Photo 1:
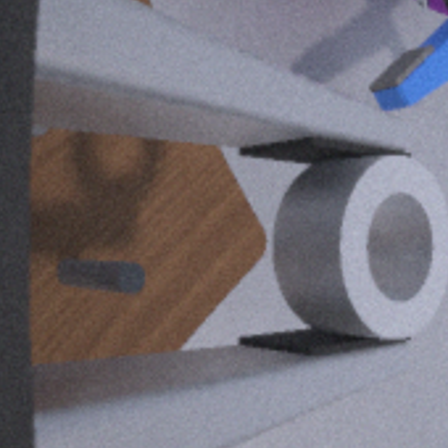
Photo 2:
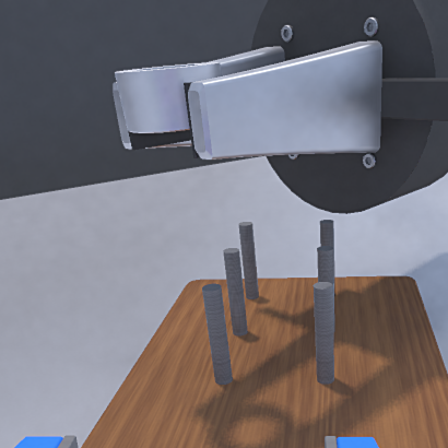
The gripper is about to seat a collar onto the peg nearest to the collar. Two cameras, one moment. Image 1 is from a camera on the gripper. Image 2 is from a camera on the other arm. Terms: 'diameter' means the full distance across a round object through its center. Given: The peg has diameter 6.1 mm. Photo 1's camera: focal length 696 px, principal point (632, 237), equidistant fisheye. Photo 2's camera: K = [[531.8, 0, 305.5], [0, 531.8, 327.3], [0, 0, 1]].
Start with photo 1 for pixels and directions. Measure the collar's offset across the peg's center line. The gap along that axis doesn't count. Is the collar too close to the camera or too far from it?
Too far
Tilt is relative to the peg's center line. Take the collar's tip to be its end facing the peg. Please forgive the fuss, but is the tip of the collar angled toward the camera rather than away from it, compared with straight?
Yes
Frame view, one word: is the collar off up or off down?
up
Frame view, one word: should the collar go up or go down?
down
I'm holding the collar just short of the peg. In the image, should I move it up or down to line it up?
down
